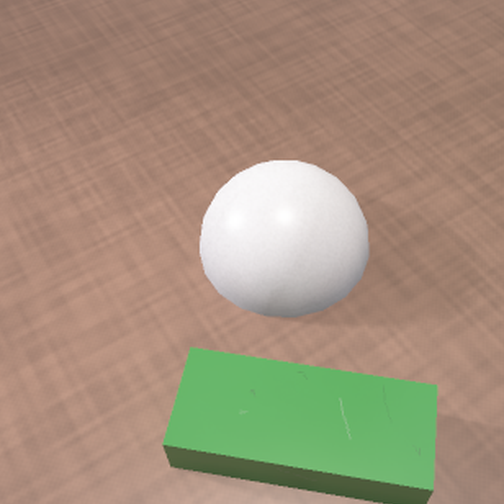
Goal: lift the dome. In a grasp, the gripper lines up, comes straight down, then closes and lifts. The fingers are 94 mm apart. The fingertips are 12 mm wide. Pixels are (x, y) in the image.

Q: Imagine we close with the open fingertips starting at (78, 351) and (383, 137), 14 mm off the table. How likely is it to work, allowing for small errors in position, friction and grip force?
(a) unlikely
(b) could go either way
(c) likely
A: b
